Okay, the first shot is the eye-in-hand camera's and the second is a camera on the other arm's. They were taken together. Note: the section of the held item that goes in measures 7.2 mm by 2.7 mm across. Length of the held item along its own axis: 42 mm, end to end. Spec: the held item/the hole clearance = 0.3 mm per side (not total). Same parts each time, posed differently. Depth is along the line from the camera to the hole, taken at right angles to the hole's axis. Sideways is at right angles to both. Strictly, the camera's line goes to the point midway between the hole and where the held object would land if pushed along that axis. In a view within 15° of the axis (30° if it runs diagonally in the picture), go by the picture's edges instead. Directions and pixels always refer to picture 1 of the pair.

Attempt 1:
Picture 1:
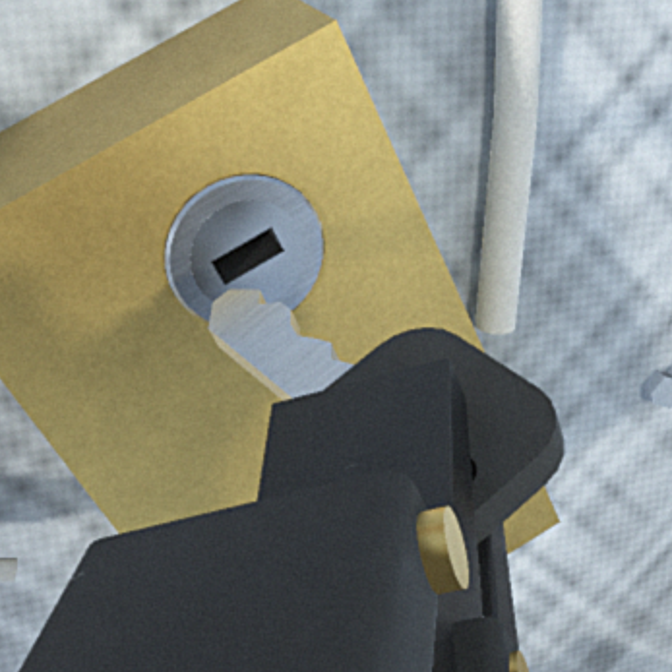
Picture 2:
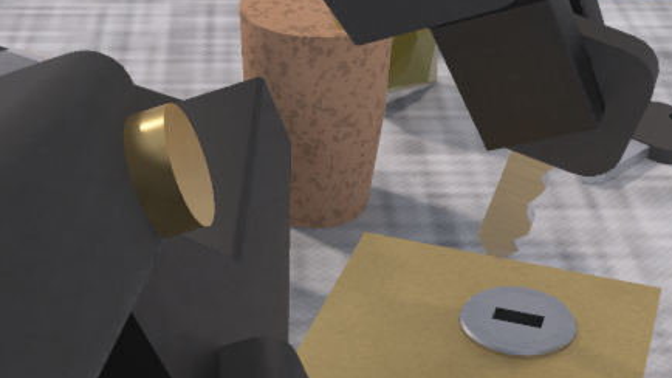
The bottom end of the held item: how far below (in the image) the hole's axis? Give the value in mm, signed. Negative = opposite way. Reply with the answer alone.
0.9

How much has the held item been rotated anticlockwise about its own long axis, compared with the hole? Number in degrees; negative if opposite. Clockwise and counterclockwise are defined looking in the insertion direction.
0

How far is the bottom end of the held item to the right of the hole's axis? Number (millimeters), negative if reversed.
-5.0

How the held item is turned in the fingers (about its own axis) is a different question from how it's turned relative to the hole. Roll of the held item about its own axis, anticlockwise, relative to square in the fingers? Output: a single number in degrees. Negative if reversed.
-1

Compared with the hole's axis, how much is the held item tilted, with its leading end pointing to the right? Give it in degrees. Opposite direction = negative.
-17

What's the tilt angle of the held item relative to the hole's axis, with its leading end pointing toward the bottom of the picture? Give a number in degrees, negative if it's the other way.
-5
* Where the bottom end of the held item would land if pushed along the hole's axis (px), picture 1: [204, 269]
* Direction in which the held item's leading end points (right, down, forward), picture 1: [-0.60, -0.44, 0.66]

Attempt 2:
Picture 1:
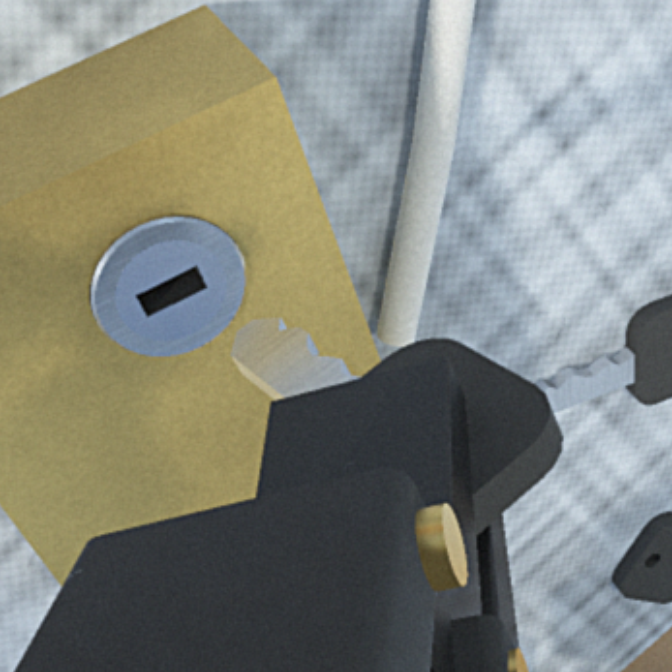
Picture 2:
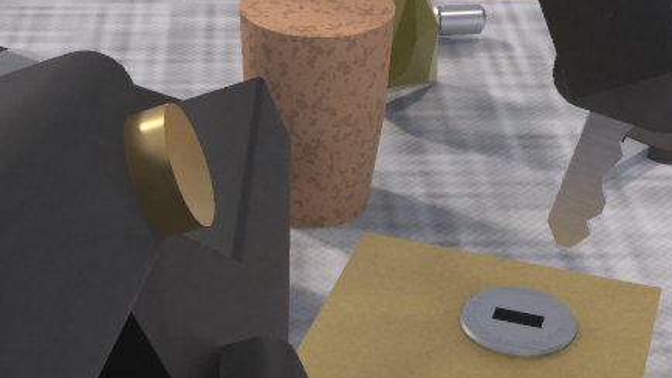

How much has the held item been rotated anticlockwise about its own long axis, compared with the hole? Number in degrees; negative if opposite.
5

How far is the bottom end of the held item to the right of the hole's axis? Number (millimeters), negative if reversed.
5.1

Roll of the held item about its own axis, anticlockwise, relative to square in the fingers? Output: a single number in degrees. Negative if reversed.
-1

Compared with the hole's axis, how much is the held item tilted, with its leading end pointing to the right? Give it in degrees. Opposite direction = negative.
-12

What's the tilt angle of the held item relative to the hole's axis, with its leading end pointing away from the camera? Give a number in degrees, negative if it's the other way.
6
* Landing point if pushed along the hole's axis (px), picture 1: [210, 270]
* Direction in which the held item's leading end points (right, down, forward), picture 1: [-0.54, -0.36, 0.76]

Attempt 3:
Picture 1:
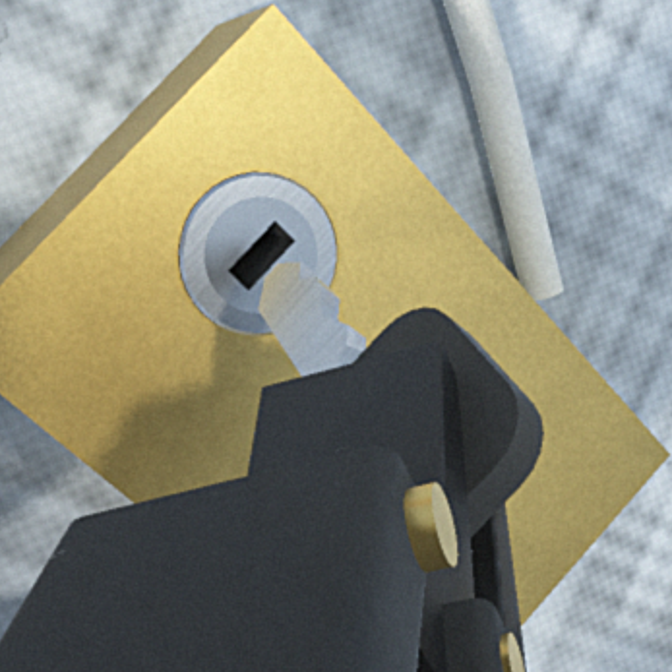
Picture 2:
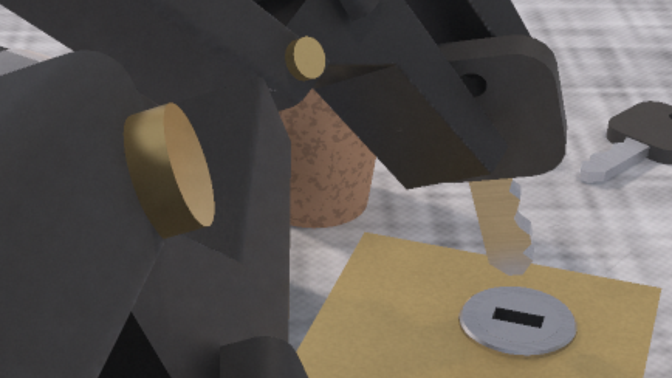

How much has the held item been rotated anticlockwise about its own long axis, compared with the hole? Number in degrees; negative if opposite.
7

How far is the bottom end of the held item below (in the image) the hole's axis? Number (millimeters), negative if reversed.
1.4

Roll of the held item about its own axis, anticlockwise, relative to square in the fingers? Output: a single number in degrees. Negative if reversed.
21

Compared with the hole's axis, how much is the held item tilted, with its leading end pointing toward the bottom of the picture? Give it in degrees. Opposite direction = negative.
-18

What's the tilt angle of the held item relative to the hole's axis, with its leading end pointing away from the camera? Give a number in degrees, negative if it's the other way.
-13
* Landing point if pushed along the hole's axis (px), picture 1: [257, 267]
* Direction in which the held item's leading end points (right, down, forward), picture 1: [-0.41, -0.54, 0.74]

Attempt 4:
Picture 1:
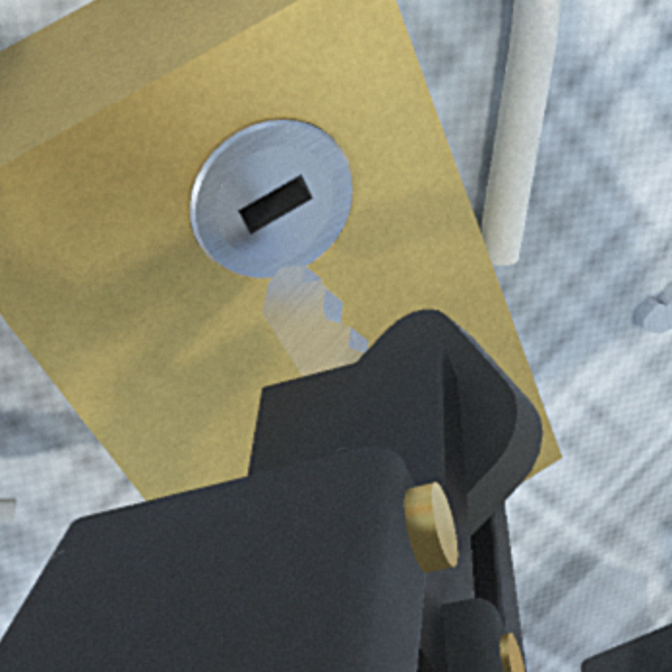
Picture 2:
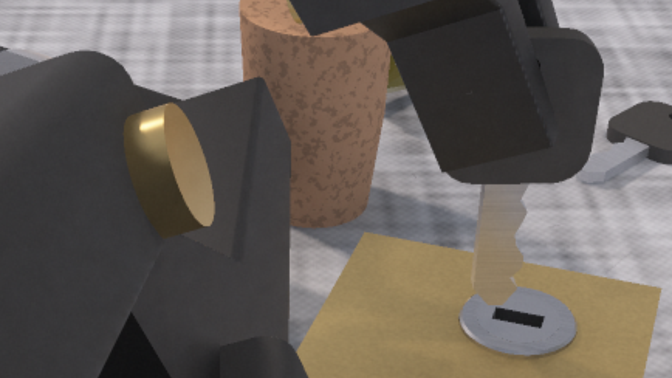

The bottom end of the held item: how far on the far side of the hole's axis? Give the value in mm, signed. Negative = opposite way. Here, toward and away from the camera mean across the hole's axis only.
4.6

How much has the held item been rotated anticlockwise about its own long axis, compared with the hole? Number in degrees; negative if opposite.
21

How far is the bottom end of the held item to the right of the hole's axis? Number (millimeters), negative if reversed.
-4.2

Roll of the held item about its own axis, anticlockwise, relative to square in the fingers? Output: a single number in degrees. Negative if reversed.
21

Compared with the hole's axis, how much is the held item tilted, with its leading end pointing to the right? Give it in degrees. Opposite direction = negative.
0

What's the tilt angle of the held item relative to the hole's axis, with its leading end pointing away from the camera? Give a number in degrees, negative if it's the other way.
1
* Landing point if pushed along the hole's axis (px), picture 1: [266, 256]
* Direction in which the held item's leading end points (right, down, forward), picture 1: [-0.39, -0.53, 0.75]
